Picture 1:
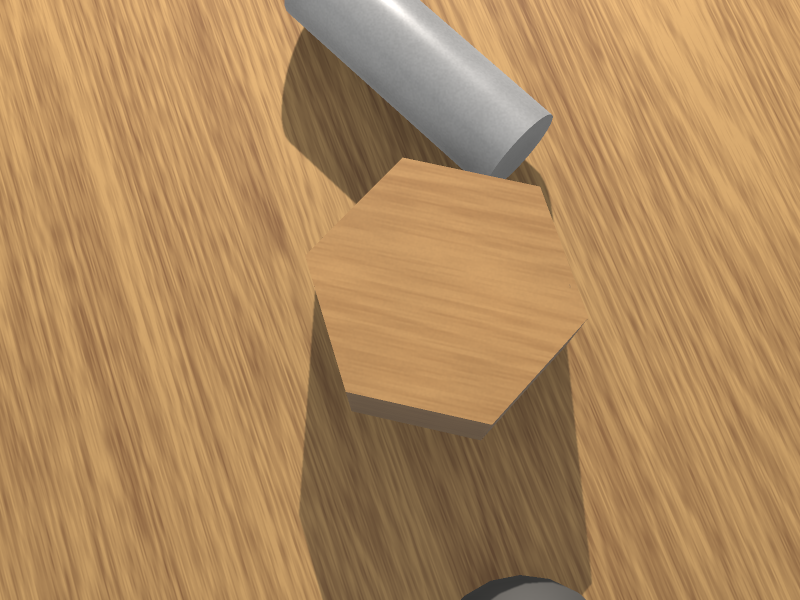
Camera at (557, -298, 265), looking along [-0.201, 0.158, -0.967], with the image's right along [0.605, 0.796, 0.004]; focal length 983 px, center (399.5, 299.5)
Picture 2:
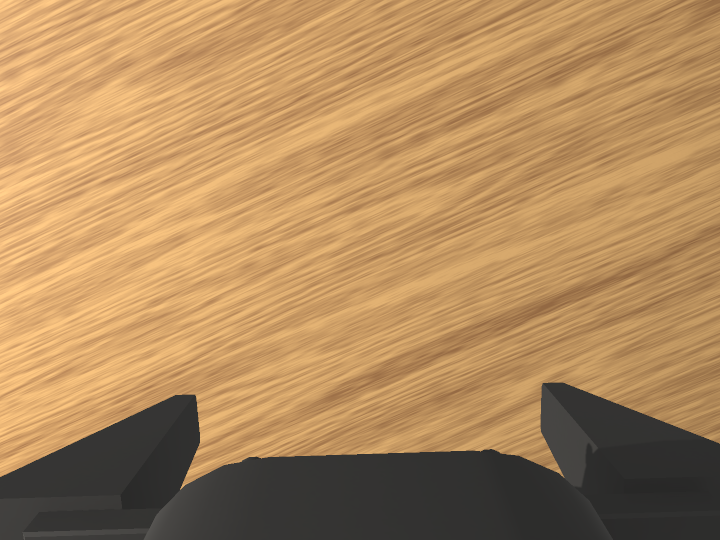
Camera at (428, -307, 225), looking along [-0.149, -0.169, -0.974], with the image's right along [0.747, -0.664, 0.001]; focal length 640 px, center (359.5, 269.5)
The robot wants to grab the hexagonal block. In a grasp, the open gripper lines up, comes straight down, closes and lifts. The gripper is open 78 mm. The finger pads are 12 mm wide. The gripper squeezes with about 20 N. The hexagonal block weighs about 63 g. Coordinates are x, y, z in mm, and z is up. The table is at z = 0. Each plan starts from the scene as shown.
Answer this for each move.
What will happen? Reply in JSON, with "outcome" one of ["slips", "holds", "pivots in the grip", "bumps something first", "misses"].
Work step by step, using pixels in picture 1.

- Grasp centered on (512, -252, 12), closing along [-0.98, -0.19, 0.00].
Open fingertips: (323, 218) and (544, 408)
Their height above the table: 12 mm
Way in: clear.
The fingers overlap it by 20 mm from their tips.
Width at the pads: 61 mm
Once gripped, the pads press on it head-on.
Weight: about 63 g
Center of mass: (442, 302), 3 mm horizontally from the middle of where it's gripped
The pads can hold that.
Answer: {"outcome": "holds"}

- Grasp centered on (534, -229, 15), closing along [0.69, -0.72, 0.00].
Open fingertips: (535, 466) and (569, 180)
Their height above the table: 15 mm
Way in: clear.
The fingers overlap it by 17 mm from their tips.
They meet a corner or a slope.
That's too steep for friction to hold.
Answer: {"outcome": "slips"}

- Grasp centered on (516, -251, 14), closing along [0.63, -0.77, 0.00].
Open fingertips: (408, 463) and (474, 182)
Their height above the table: 14 mm
Way in: a finger hits the solid steel rod at (500, 159).
Answer: {"outcome": "bumps something first"}

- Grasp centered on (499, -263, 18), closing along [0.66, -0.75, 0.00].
Open fingertips: (334, 436) and (396, 153)
Their height above the table: 18 mm
Way in: clear.
The fingers overlap it by 14 mm from their tips.
Width at the pads: 61 mm
Once gripped, the pads press on it head-on.
Weight: about 63 g
Center of mass: (442, 302), 20 mm horizontally from the middle of where it's gripped
The pads can hold that.
Answer: {"outcome": "holds"}

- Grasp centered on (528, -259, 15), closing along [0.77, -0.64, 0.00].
Open fingertips: (446, 525) and (455, 228)
Their height above the table: 15 mm
Way in: a finger hits the hexagonal block at (478, 194).
Answer: {"outcome": "bumps something first"}
